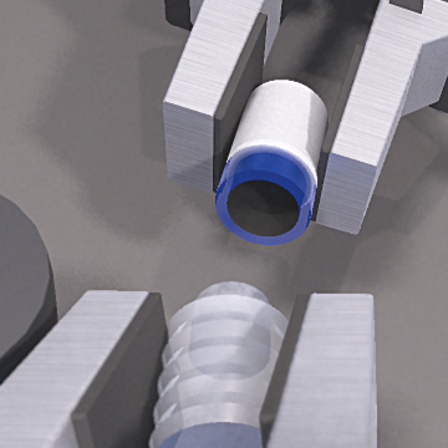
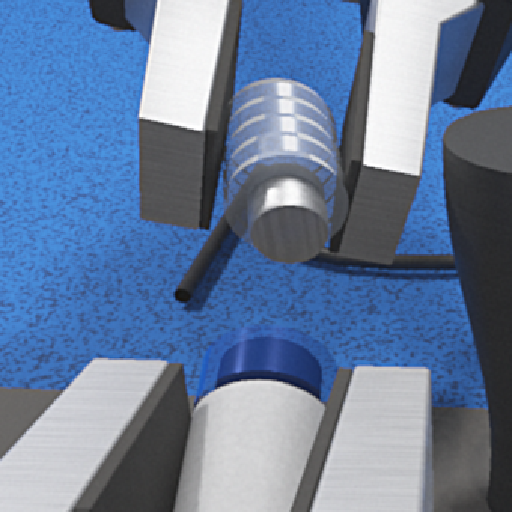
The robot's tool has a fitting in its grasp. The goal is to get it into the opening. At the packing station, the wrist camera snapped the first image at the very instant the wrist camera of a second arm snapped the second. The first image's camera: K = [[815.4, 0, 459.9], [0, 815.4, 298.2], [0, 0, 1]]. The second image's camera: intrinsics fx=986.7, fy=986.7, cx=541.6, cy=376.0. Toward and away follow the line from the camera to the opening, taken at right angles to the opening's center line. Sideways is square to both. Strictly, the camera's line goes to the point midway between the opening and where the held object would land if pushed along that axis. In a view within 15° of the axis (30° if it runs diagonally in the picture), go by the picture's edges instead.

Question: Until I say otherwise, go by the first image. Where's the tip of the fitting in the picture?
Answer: (233, 307)
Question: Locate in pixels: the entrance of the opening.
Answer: (263, 209)
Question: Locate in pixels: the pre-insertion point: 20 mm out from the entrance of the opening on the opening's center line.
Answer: (243, 285)
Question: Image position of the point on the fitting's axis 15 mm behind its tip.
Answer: (228, 381)
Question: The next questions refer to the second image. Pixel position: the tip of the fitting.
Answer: (290, 234)
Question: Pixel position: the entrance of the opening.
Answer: (271, 373)
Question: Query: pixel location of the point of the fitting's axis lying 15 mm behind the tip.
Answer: (283, 173)
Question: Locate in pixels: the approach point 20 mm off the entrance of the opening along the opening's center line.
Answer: (283, 272)
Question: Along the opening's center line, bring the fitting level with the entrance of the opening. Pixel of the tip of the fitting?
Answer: (274, 364)
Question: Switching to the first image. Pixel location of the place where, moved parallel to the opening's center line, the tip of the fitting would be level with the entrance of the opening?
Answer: (261, 201)
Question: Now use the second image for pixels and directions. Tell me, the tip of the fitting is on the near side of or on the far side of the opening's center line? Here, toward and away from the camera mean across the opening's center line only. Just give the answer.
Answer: Near side
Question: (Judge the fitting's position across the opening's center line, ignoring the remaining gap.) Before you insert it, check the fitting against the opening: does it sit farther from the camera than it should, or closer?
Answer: Closer
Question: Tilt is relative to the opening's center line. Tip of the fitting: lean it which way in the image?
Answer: Left
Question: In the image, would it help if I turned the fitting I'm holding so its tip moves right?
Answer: No
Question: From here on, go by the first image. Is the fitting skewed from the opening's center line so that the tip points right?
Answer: No
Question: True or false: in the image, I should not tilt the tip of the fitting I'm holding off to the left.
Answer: True
